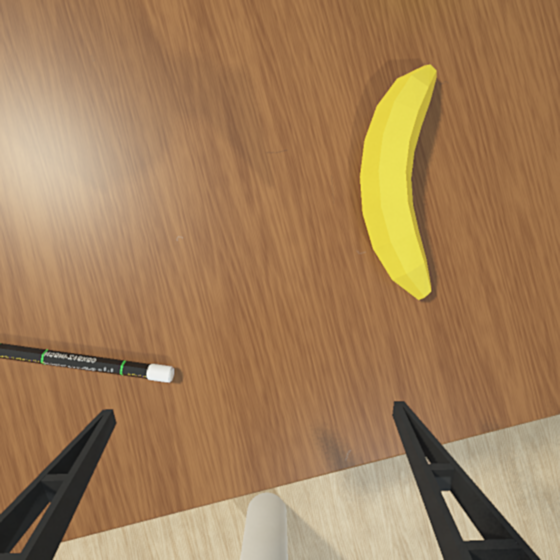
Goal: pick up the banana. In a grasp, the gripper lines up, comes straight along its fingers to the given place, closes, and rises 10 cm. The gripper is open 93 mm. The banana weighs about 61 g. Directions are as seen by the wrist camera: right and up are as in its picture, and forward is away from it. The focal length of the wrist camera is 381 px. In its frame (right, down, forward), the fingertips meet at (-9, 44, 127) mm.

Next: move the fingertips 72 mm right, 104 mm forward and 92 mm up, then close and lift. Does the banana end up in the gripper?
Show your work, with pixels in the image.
Open fingertips: (307, 203) and (460, 199)
Their height above the table: 7 mm
Way in: clear.
The fingers overlap it by 22 mm from their tips.
Width at the pads: 29 mm
Once gripped, the pads press on it about 5° from head-on.
Weight: about 61 g
Center of mass: (396, 178)
The pads can hold that.
Answer: Yes

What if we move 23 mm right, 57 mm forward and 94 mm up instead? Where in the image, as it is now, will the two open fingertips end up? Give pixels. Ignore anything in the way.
(213, 179) and (405, 173)
